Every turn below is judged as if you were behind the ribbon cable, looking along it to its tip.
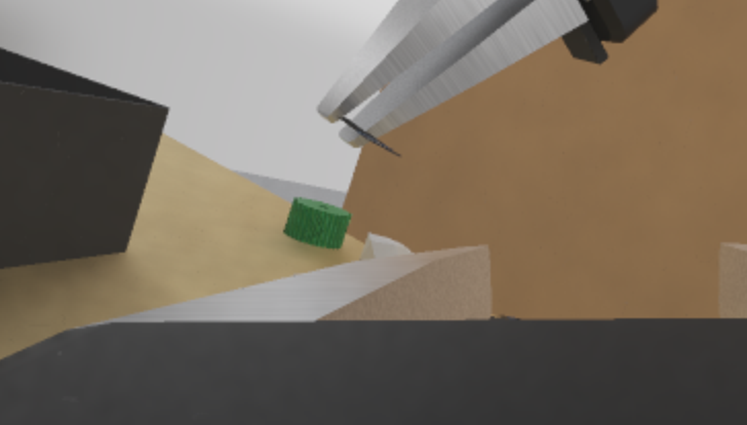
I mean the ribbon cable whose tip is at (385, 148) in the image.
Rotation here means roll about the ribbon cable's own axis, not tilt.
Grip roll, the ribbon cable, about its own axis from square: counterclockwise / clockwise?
Clockwise
